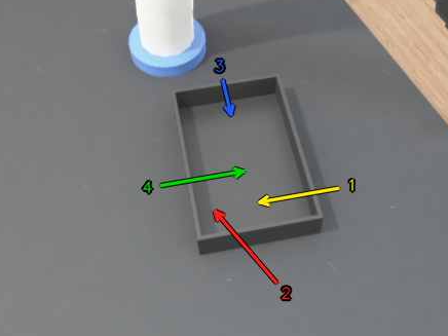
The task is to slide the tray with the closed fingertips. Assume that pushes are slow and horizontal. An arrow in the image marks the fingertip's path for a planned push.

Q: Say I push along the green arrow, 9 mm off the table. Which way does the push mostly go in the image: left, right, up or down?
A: right

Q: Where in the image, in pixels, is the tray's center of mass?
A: (241, 161)

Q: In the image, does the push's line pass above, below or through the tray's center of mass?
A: Below it

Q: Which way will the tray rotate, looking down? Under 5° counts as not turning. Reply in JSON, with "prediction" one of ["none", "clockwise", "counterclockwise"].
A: {"prediction": "counterclockwise"}
